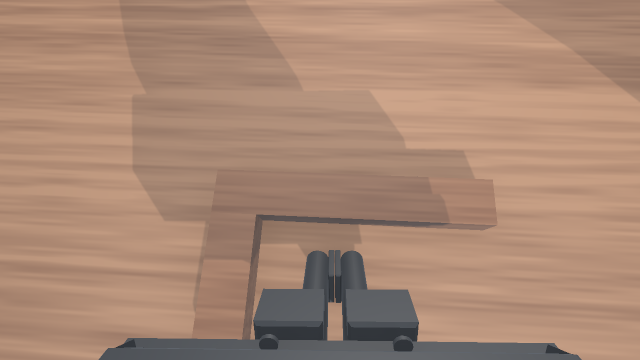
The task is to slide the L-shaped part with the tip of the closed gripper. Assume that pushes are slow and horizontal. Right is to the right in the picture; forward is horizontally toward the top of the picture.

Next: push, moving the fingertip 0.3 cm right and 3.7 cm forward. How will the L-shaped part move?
It slides, and turns counterclockwise by about 10° (seen from above).

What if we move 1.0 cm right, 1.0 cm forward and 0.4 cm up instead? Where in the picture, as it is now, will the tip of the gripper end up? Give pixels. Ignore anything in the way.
(359, 235)

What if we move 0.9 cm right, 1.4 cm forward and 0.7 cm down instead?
(354, 231)
